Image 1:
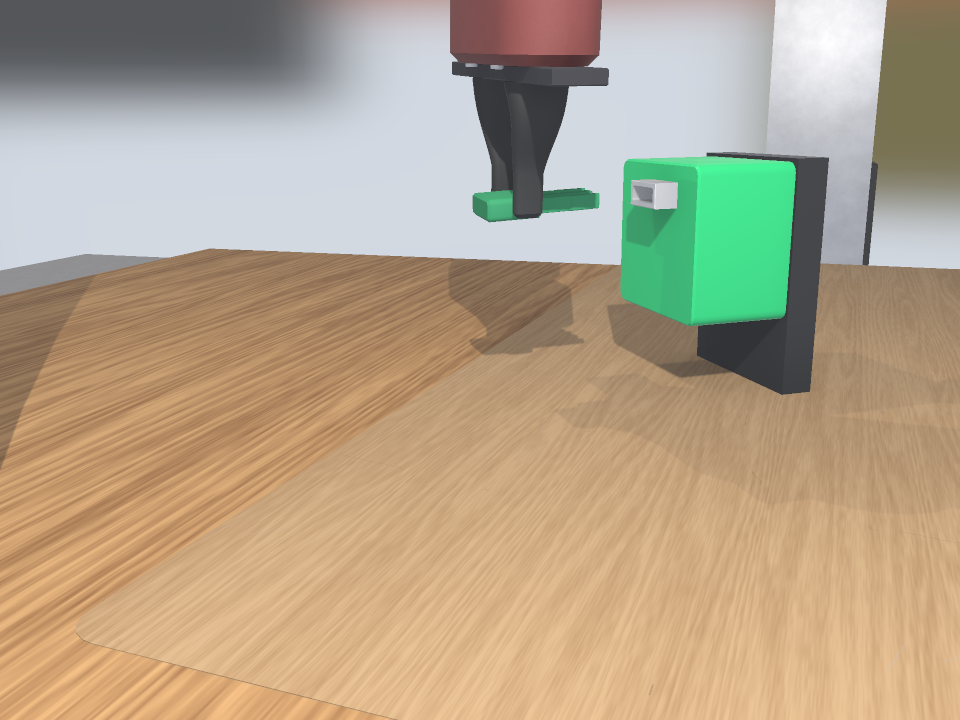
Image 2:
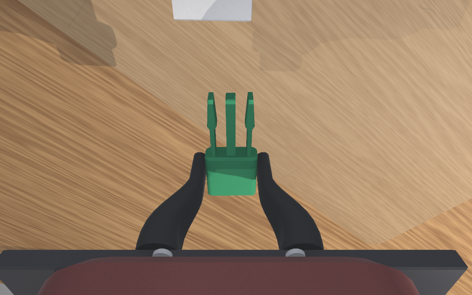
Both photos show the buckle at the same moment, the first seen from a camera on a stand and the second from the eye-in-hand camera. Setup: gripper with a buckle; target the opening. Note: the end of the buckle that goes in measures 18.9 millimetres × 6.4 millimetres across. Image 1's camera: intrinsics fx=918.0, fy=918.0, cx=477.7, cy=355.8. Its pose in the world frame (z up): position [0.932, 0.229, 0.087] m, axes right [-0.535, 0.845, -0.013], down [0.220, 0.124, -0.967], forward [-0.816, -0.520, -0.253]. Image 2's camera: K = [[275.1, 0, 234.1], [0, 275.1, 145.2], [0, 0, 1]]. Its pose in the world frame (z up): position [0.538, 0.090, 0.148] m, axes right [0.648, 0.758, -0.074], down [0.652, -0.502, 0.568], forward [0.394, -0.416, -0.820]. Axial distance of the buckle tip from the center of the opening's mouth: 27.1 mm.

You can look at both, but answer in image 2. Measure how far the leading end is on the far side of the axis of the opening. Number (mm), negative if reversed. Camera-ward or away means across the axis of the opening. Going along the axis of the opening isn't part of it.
-0.5
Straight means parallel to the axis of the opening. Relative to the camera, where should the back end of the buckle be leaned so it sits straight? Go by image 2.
Toward the camera
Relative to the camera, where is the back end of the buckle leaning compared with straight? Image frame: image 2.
Away from the camera
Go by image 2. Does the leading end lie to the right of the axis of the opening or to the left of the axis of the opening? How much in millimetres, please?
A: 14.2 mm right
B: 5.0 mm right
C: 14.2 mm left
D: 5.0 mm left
B
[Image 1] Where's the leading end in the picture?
x=591, y=197
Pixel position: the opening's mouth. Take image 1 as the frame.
x=642, y=194
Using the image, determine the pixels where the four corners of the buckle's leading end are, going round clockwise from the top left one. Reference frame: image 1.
x=583, y=187, x=599, y=193, x=599, y=208, x=583, y=202
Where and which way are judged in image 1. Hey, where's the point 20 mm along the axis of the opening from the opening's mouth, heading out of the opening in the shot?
x=601, y=196
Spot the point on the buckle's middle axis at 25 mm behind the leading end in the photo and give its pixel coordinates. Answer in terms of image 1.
x=537, y=202
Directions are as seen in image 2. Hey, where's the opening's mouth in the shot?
x=214, y=17
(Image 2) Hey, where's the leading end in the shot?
x=230, y=95
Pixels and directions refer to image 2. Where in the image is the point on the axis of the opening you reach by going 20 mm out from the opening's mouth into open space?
x=216, y=77
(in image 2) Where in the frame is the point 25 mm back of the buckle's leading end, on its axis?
x=231, y=148
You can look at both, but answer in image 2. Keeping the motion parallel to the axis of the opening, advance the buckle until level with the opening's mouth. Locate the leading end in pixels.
x=230, y=17
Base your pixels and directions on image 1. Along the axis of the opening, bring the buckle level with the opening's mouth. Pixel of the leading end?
x=647, y=195
